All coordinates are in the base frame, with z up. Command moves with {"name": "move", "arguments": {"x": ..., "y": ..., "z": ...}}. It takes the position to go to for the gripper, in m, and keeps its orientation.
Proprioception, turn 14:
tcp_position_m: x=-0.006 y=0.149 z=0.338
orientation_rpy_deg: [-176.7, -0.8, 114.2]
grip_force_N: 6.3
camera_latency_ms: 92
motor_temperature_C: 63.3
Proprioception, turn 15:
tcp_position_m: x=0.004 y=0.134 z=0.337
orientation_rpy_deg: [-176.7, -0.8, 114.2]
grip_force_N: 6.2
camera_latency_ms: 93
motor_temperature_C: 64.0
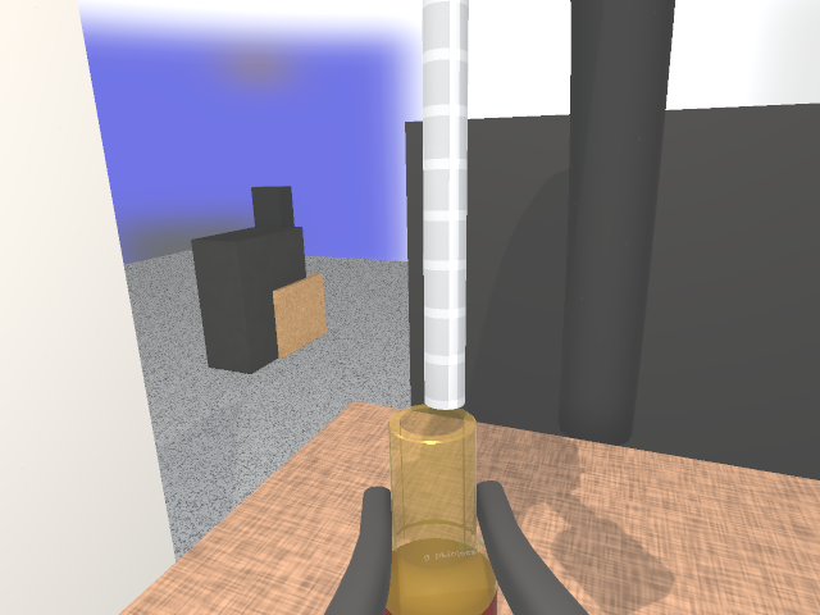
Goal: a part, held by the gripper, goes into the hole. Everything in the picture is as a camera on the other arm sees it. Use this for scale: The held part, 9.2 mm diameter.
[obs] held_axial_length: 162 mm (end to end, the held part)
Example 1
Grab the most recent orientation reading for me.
[-176.7, -0.8, 114.2]
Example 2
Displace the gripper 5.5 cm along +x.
{"name": "move", "arguments": {"x": 0.059, "y": 0.134, "z": 0.337}}
